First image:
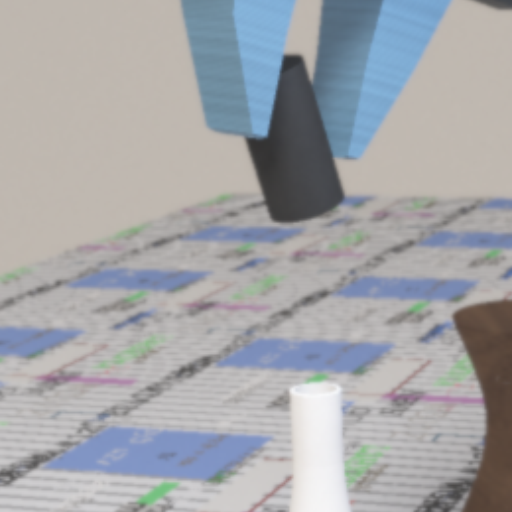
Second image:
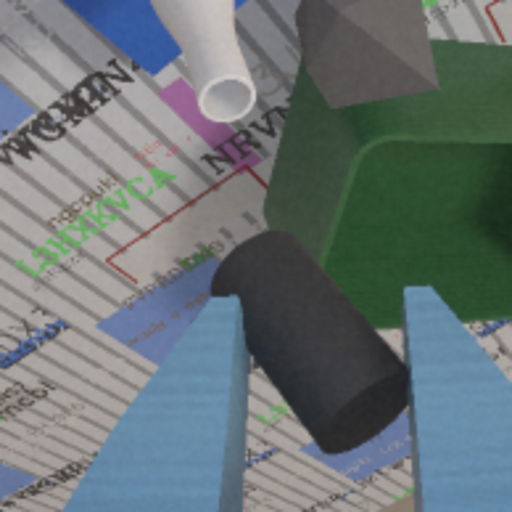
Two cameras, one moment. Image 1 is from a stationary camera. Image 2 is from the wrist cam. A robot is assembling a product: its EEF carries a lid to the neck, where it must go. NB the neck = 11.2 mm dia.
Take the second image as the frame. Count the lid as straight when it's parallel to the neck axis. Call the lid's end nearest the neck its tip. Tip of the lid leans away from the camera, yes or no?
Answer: No
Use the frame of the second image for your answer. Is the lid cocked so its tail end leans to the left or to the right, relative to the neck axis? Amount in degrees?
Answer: right, 17.4°
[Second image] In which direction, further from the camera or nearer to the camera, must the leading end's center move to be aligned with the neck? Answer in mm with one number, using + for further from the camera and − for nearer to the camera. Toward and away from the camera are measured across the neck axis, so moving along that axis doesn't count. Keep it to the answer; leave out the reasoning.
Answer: -4.2
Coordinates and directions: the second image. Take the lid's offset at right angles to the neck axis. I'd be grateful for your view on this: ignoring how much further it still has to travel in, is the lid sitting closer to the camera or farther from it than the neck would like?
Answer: farther
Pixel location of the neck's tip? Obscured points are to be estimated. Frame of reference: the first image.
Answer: (315, 389)
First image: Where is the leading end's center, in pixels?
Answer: (307, 207)
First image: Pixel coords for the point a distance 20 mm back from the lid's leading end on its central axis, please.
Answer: (280, 120)
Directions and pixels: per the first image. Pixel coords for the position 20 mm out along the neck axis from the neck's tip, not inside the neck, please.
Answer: (312, 298)
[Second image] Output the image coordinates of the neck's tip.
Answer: (227, 99)
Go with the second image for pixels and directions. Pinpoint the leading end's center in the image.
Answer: (255, 270)
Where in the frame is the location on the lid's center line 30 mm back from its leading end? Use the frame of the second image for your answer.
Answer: (363, 407)
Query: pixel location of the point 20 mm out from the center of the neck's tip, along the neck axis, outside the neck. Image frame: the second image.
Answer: (250, 167)
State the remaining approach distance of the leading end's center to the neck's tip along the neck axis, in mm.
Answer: 38.7 mm
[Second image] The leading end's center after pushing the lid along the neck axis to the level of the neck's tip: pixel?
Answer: (210, 122)
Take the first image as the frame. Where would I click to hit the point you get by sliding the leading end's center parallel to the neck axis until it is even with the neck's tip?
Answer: (314, 382)
